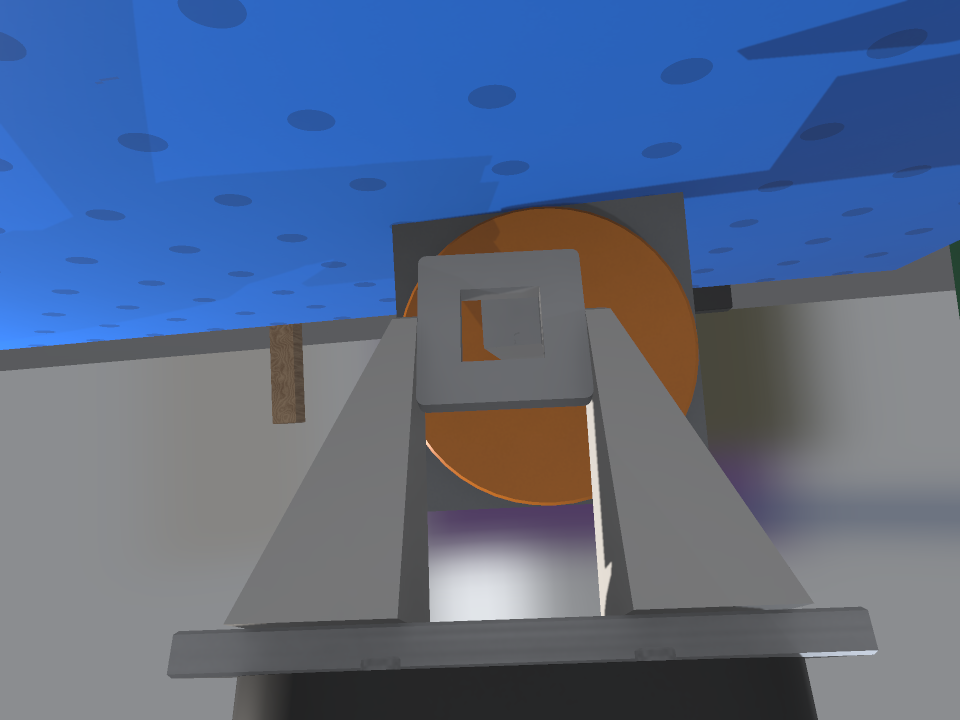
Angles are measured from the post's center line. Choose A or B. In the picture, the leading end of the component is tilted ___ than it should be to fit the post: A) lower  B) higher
A
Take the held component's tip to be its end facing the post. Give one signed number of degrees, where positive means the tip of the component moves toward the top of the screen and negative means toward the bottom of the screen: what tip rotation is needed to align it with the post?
20
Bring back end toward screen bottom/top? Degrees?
Toward screen bottom, 20°
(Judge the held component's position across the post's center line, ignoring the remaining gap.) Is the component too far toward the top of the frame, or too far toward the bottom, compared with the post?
Too far toward the bottom
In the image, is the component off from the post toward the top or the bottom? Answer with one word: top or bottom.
bottom
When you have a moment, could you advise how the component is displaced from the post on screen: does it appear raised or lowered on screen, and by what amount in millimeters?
Lowered, 5.1 mm
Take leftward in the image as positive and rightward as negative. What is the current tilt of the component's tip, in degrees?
6°
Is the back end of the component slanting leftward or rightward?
It slants rightward.
